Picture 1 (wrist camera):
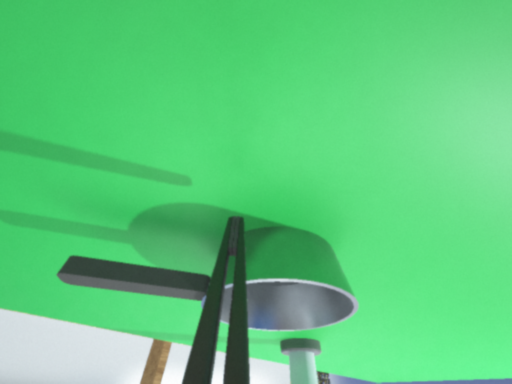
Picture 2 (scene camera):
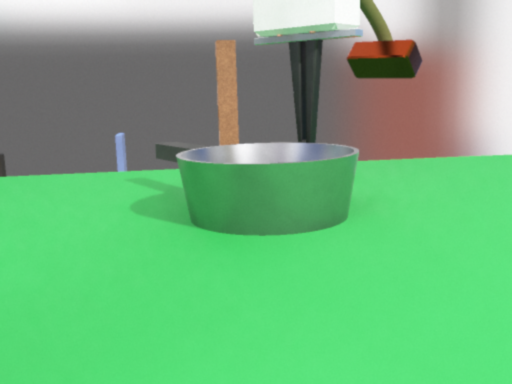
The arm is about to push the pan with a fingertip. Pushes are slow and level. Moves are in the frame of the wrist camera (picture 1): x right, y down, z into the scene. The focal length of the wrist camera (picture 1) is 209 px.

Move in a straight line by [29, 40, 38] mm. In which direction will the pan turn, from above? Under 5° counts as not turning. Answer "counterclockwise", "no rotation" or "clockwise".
clockwise

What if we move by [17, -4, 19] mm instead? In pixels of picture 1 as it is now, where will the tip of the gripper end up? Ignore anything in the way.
[263, 211]
